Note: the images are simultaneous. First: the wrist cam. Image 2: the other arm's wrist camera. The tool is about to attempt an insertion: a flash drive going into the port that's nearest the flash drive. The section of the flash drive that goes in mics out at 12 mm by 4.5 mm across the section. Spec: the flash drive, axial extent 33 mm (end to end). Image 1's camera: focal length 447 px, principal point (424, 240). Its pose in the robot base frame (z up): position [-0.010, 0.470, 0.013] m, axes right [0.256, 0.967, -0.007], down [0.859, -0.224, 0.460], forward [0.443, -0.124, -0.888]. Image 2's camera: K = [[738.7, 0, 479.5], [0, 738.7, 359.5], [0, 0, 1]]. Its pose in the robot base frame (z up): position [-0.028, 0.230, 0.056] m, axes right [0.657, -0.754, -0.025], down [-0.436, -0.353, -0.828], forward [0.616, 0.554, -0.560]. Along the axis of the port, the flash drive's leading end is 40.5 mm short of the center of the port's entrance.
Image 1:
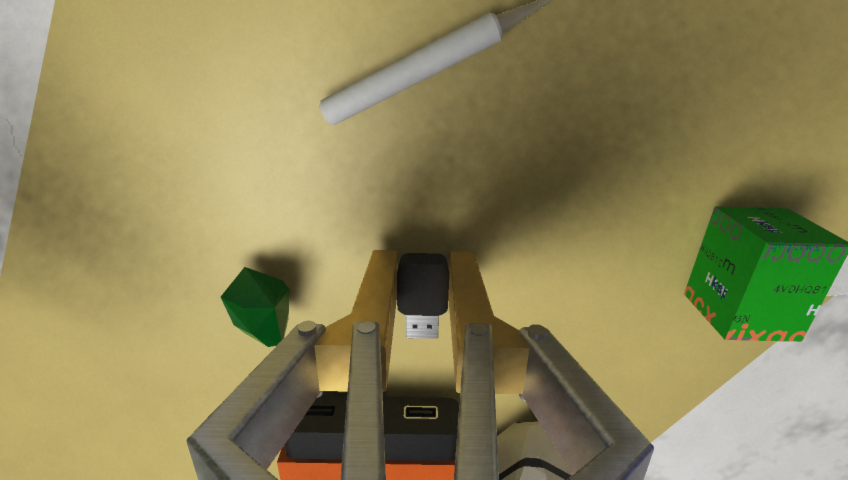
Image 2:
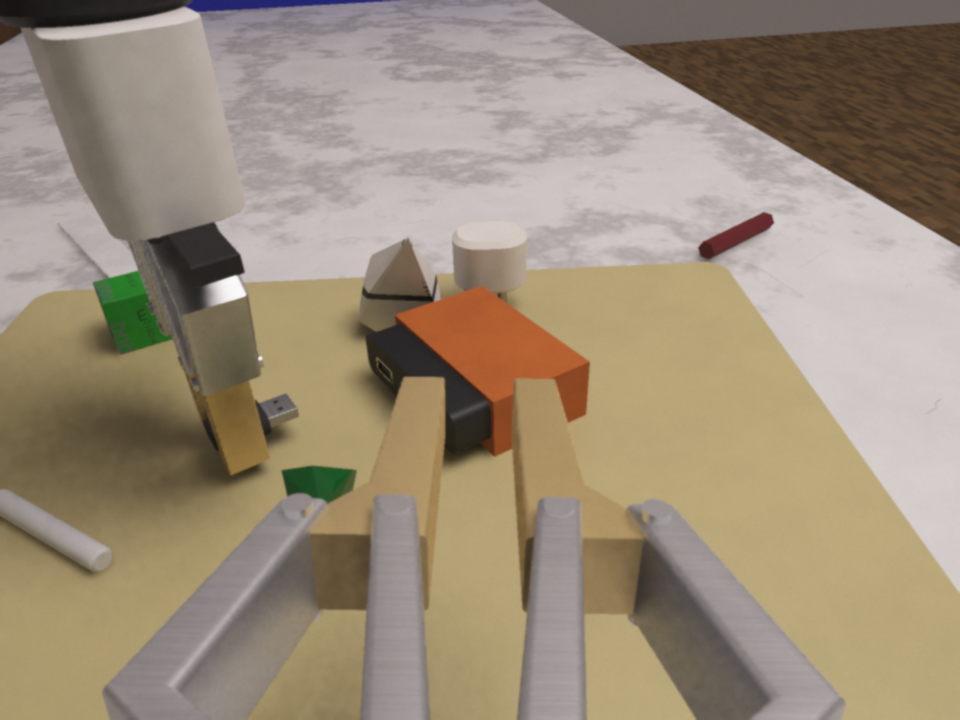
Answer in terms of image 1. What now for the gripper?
It's lined up and straight, so guide it straight in.
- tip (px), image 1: (422, 334)
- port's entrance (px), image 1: (420, 412)
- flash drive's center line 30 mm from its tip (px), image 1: (423, 265)
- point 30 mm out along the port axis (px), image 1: (421, 356)
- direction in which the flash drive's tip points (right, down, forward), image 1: [-0.02, 0.89, 0.46]
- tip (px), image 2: (292, 404)
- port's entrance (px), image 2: (384, 370)
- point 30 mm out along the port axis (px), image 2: (317, 395)
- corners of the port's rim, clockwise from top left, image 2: (377, 358), (391, 372), (392, 382), (378, 368)
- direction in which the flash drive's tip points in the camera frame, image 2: [0.84, -0.33, 0.44]
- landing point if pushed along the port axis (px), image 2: (384, 370)
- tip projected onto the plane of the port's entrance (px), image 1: (420, 411)
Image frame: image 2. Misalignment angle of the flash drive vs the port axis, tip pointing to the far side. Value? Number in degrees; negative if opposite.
0
